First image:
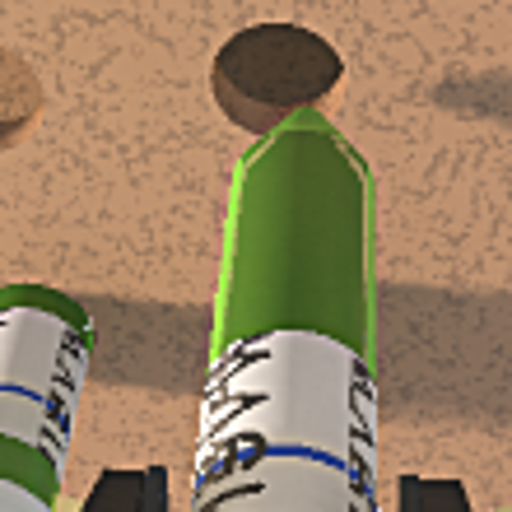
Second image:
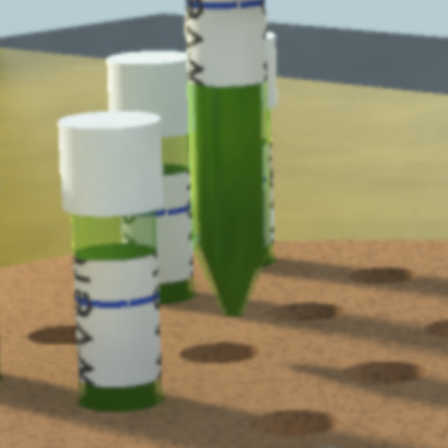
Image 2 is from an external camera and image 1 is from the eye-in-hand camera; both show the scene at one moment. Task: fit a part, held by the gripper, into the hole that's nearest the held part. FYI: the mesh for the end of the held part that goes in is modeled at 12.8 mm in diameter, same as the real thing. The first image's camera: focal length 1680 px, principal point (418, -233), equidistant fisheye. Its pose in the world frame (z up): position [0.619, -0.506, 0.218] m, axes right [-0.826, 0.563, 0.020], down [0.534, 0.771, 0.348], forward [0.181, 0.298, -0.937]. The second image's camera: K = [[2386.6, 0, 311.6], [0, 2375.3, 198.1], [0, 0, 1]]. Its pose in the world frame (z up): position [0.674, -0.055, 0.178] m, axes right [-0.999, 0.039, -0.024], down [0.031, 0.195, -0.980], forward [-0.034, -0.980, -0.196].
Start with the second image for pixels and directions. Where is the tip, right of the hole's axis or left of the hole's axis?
Right
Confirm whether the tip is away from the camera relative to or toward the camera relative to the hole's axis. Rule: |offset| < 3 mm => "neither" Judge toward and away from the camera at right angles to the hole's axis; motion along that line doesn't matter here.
neither
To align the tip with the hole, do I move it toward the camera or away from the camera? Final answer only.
Away
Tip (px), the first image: (307, 121)
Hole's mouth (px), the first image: (278, 81)
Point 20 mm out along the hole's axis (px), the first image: (266, 197)
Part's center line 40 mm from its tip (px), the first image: (290, 399)
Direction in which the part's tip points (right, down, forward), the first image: [-0.02, -0.35, 0.94]
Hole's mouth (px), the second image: (219, 352)
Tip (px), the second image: (233, 315)
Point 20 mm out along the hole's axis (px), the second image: (216, 236)
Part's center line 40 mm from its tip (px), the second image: (227, 76)
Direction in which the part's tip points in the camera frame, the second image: [0.02, 0.98, 0.20]
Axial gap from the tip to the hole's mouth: 6.9 mm
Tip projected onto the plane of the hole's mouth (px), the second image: (234, 355)
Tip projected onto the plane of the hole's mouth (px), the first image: (310, 83)
